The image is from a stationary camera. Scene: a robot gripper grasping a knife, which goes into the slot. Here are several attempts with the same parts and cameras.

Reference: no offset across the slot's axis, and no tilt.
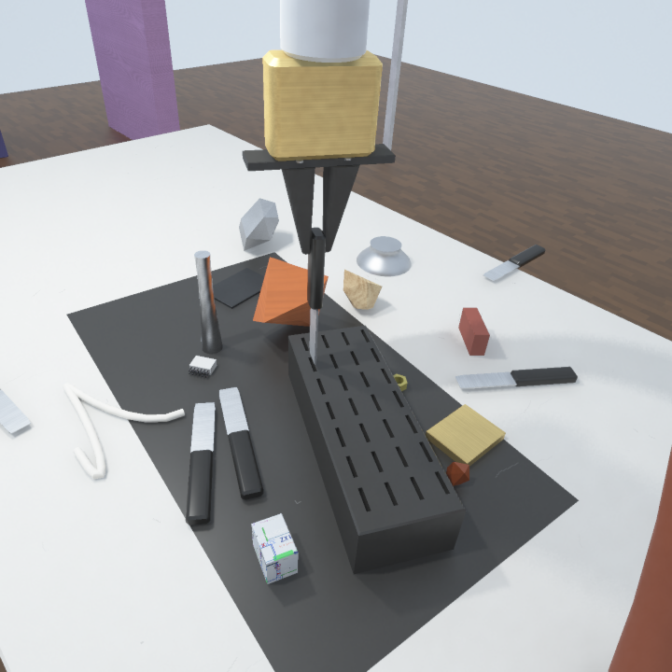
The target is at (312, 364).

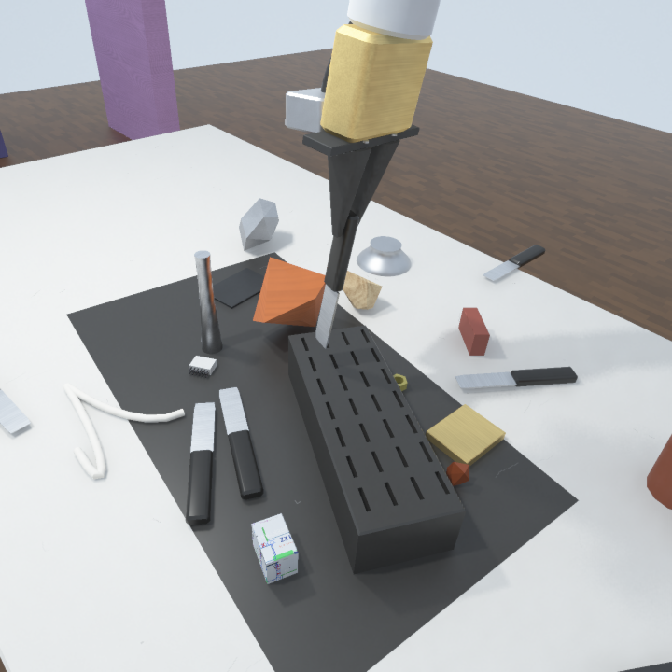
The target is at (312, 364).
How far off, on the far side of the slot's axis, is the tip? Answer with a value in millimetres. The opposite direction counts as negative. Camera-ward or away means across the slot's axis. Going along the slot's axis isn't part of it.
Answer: +2

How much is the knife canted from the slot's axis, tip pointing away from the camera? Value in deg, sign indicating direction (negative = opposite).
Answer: -1

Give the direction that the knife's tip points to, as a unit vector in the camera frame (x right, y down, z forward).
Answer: [-0.18, 0.79, 0.59]

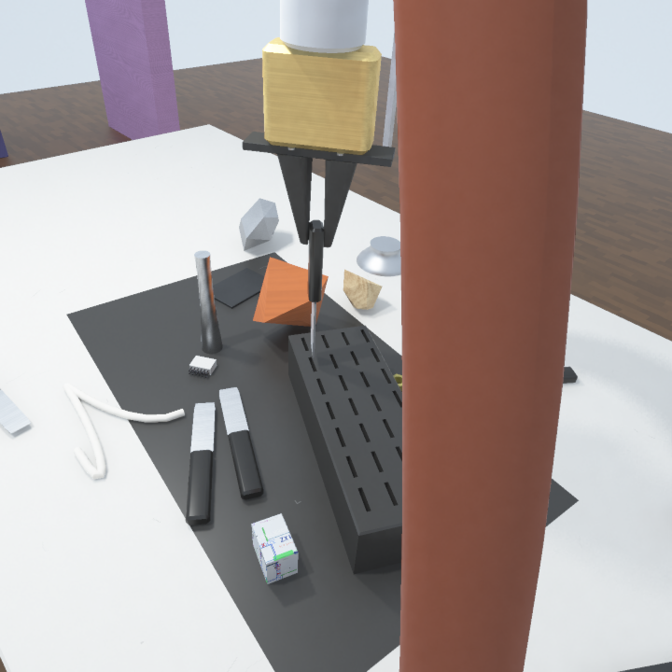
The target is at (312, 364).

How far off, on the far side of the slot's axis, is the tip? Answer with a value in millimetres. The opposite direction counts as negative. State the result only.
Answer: +5

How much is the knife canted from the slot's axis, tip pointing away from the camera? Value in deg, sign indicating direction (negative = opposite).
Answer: 0

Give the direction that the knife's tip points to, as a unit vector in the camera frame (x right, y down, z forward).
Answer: [-0.05, 0.79, 0.61]

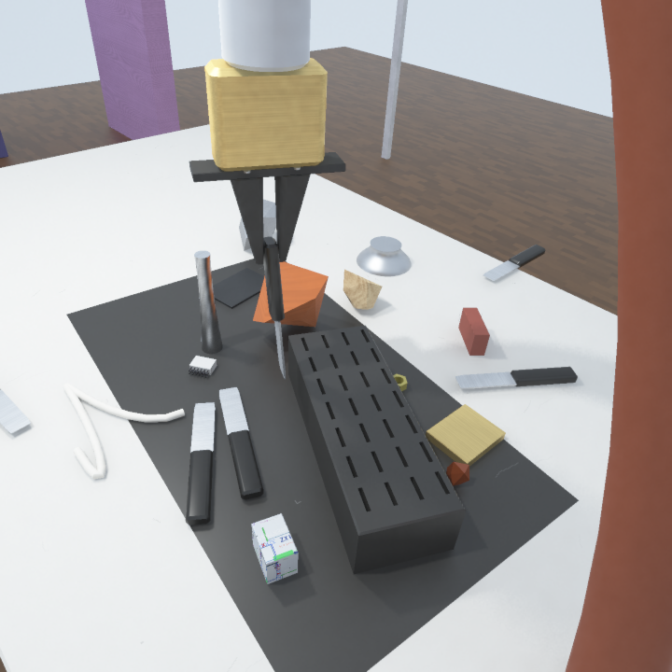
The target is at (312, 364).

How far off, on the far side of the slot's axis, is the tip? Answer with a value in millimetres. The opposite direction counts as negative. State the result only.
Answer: -15

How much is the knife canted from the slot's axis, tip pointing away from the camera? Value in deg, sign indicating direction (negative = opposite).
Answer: -4

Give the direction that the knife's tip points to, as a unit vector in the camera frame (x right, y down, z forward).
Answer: [0.03, 0.83, 0.56]

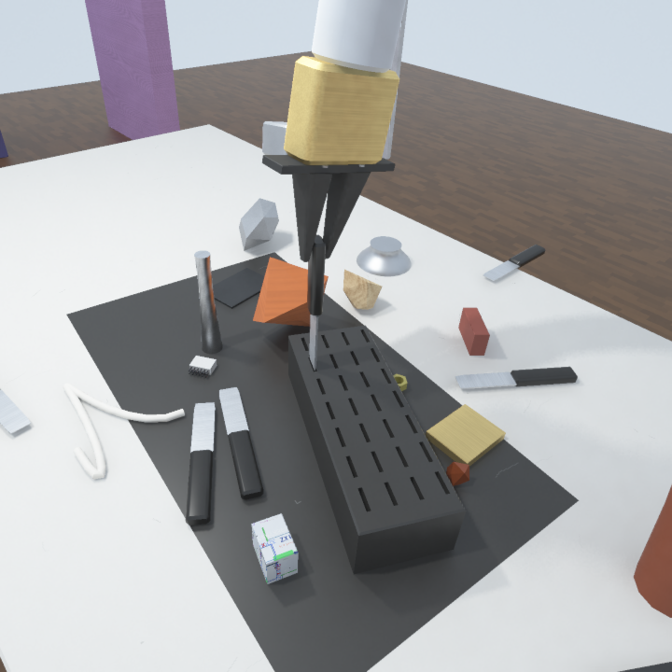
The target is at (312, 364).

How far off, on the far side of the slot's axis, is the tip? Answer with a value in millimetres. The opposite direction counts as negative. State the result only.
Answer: 0

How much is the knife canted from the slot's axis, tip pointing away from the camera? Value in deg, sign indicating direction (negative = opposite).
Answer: 0

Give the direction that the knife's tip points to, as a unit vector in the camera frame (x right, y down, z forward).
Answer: [-0.05, 0.79, 0.61]

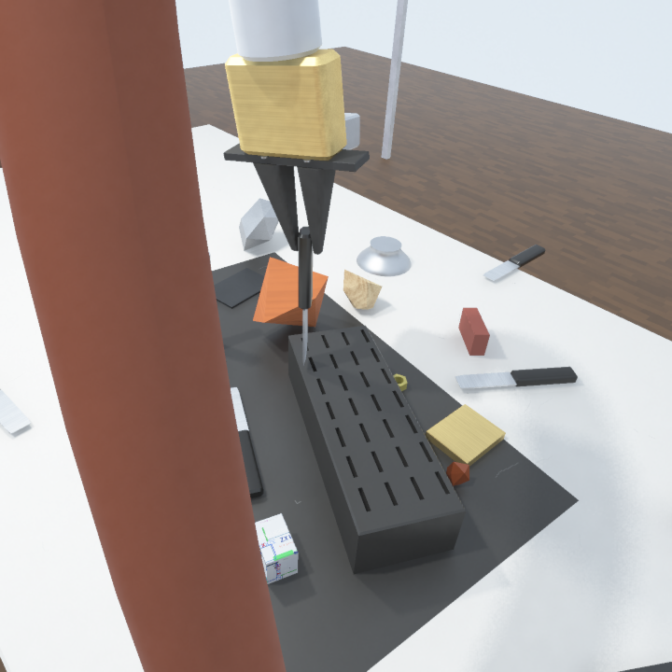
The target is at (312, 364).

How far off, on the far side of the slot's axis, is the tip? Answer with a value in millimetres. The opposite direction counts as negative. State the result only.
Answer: -1

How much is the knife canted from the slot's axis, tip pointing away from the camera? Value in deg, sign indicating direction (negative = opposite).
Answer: -1

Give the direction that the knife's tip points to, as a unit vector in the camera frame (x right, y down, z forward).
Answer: [-0.04, 0.80, 0.59]

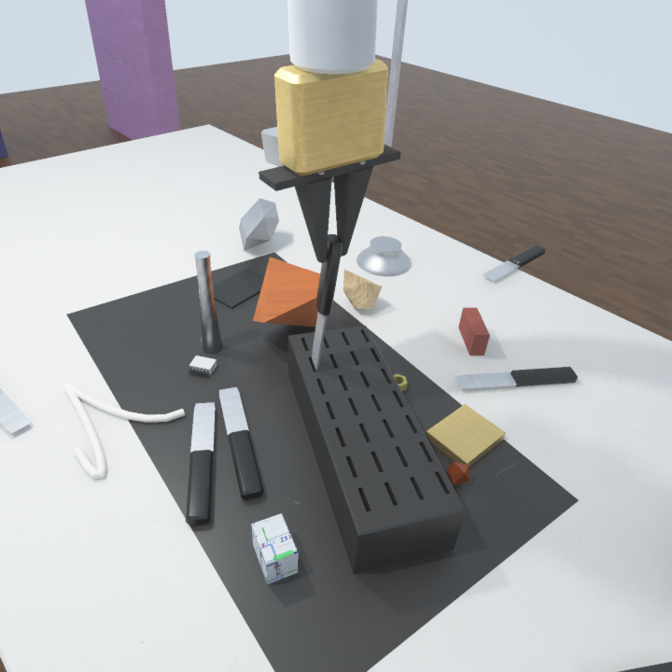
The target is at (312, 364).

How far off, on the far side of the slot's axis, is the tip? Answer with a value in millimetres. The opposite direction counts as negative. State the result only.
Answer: -1

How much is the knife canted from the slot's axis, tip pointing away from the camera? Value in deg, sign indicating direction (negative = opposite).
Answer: -1

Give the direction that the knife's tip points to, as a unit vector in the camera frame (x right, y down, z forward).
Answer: [-0.14, 0.80, 0.58]
